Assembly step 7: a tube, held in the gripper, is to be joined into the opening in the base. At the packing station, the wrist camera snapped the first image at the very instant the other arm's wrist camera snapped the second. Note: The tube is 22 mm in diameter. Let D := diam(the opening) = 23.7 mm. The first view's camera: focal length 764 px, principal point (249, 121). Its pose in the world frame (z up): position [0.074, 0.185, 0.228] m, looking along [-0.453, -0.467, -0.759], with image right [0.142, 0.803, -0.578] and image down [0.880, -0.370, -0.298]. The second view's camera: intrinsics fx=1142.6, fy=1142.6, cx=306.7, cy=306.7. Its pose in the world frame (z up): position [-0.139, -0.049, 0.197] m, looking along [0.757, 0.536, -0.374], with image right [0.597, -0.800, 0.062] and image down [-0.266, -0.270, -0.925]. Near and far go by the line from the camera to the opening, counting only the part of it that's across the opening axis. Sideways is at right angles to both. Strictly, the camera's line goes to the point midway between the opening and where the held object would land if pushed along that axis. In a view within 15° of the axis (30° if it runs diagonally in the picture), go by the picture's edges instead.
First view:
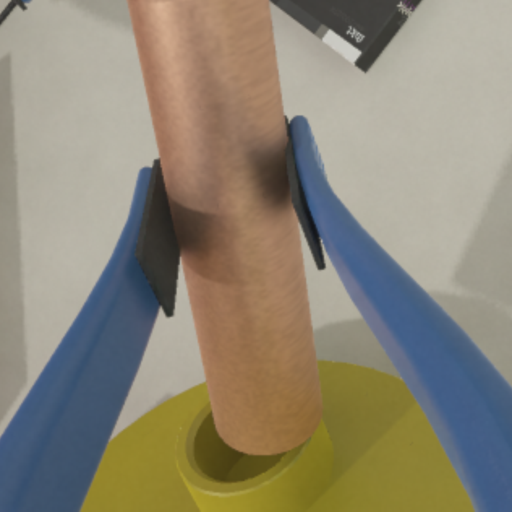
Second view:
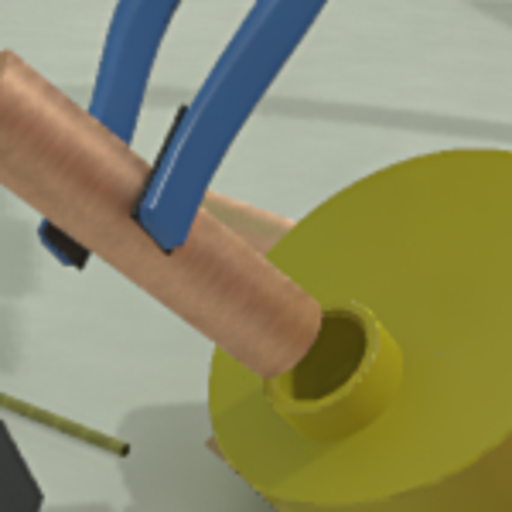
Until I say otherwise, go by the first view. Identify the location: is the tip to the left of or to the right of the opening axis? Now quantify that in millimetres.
5.9 mm right
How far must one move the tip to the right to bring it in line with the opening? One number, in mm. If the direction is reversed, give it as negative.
-5.9
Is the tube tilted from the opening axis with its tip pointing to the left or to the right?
left
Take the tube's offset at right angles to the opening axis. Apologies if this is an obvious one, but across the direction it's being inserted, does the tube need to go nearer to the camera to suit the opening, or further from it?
further
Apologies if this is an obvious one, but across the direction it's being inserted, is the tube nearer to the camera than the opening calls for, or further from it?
nearer
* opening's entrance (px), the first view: (244, 427)
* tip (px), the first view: (268, 411)
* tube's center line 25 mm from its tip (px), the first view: (251, 310)
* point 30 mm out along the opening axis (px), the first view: (190, 318)
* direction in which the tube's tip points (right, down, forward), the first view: [0.14, 0.91, 0.40]
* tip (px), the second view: (286, 337)
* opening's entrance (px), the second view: (318, 355)
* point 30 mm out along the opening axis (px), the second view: (247, 275)
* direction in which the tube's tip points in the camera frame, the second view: [0.67, 0.54, 0.51]
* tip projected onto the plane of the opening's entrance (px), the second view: (296, 349)
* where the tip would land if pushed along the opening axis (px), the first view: (276, 427)
